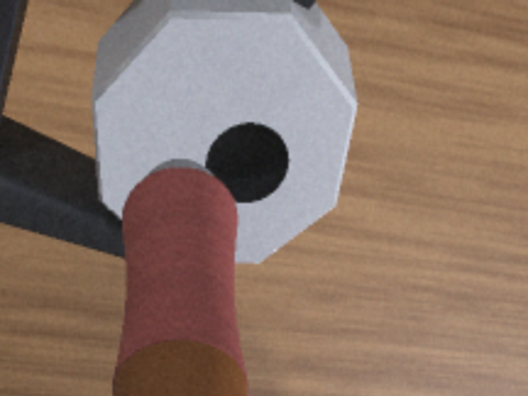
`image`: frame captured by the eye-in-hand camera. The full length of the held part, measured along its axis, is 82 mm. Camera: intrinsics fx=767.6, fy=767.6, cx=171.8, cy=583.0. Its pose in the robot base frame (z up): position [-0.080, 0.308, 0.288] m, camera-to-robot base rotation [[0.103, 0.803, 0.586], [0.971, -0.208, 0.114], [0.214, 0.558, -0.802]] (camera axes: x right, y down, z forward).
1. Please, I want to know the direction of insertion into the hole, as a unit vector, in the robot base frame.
[-0.41, 0.26, -0.88]
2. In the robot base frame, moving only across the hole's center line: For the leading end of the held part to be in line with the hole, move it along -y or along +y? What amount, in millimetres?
+y, 11.4 mm
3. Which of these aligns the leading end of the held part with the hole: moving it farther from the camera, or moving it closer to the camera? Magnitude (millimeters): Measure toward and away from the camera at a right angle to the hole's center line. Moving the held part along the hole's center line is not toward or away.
farther, 7.8 mm
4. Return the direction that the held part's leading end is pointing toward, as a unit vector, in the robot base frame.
[-0.41, 0.24, -0.88]
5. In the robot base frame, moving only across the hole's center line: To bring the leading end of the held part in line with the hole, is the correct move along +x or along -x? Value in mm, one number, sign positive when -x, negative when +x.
-7.7
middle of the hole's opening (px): (247, 164)
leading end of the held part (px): (179, 192)
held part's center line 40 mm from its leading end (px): (180, 380)
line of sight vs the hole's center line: 32°
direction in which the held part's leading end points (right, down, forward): [0.00, -0.87, 0.49]
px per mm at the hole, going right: 5.7
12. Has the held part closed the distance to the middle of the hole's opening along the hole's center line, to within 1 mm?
no
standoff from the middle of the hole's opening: 18.9 mm
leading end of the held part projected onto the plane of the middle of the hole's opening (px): (181, 123)
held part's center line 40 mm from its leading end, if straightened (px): (175, 380)
